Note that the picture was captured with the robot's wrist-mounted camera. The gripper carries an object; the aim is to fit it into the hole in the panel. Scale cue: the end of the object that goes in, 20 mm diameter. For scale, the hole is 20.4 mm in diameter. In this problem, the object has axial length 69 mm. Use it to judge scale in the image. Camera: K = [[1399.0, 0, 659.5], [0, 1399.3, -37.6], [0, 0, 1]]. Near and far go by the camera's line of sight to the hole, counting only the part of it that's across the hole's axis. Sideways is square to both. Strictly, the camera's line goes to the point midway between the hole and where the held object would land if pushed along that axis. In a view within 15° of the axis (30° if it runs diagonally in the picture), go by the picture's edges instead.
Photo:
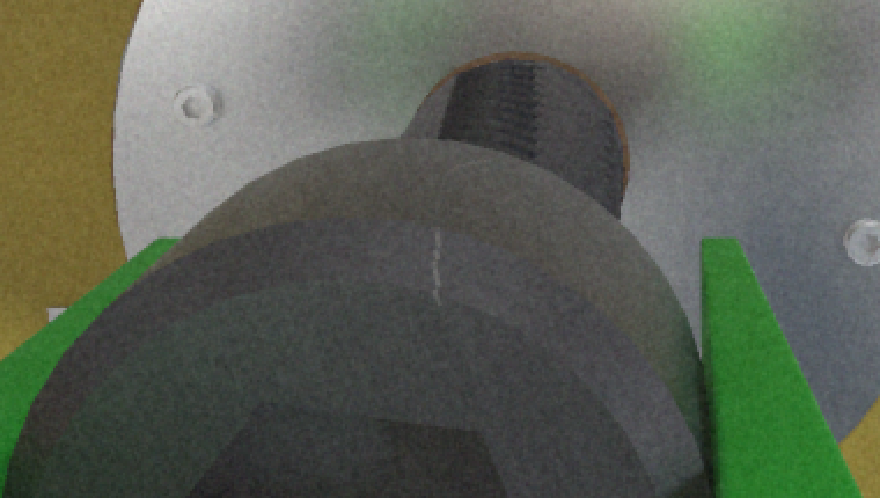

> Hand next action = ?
It's lined up and straight, so push it straight in.

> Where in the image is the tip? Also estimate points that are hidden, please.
[517, 163]

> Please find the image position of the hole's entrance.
[517, 162]

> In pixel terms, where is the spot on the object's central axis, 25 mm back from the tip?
[481, 253]

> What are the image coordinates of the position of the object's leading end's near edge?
[552, 71]

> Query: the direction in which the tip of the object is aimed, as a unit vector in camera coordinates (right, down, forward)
[0.00, -0.12, 0.99]

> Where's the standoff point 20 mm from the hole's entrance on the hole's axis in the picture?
[490, 230]

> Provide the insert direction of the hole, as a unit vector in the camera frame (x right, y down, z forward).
[0.00, -0.12, 0.99]

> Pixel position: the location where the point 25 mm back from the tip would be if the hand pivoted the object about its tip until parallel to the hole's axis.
[481, 253]

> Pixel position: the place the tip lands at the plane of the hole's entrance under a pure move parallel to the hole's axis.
[517, 162]
